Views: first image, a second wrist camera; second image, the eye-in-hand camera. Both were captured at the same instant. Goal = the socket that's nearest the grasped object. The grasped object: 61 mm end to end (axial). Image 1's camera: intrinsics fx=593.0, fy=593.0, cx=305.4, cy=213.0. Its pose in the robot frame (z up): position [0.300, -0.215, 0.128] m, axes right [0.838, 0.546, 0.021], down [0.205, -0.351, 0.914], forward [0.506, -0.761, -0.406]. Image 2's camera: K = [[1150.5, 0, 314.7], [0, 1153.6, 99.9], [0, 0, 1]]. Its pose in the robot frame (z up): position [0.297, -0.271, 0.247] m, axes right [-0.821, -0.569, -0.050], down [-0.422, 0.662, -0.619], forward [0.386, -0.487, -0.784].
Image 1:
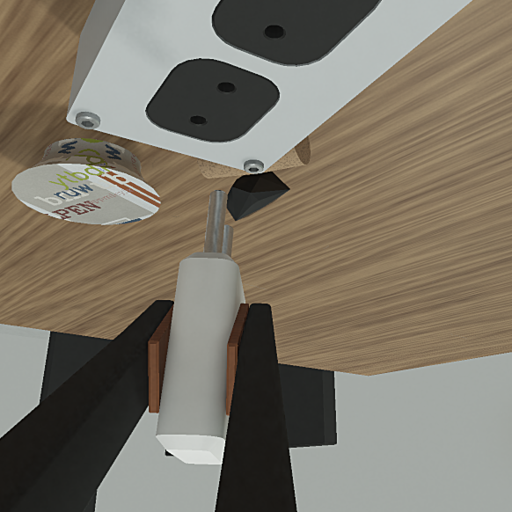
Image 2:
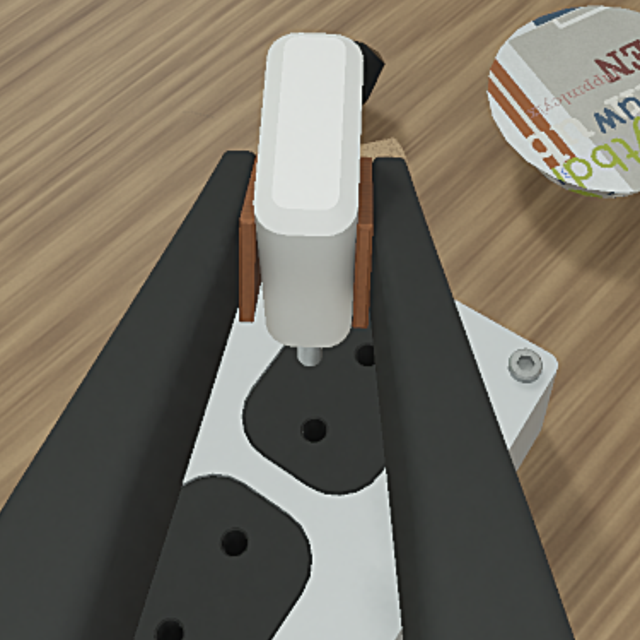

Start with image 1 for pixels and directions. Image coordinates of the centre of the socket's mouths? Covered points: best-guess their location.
[211, 105]
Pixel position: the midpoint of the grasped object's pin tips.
[222, 211]
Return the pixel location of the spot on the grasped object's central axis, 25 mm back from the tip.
[213, 300]
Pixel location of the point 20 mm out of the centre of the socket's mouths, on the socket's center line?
[208, 167]
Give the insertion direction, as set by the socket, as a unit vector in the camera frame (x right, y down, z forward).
[-0.02, -0.91, 0.41]
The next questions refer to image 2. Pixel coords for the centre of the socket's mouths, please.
[341, 391]
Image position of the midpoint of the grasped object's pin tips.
[313, 304]
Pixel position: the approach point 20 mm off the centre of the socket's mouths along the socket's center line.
[338, 346]
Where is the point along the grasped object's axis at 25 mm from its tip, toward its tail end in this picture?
[312, 240]
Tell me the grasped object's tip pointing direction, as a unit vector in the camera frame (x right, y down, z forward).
[0.00, 0.56, 0.83]
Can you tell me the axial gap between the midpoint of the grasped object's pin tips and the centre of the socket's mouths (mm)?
32.2 mm
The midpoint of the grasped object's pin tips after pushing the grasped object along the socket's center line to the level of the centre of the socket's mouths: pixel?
[321, 382]
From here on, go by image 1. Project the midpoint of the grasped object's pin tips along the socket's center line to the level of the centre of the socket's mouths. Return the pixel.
[226, 109]
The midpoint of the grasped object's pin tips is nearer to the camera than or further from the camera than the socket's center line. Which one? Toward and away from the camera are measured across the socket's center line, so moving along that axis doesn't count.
further
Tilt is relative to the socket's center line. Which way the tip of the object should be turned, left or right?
It should be turned to the left.
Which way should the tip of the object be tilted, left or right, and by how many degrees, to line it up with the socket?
Left, 3 degrees
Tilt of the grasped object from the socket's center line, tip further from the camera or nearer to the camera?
further
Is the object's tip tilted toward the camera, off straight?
No.
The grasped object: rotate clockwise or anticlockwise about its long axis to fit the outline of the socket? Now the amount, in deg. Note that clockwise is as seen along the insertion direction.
clockwise, 32 deg
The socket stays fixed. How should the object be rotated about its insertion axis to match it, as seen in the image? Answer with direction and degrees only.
clockwise 32 degrees
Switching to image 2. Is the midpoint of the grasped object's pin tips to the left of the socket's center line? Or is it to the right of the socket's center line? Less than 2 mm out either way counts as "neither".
left
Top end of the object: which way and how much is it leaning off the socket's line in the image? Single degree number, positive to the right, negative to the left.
2°
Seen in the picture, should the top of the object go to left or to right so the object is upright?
left
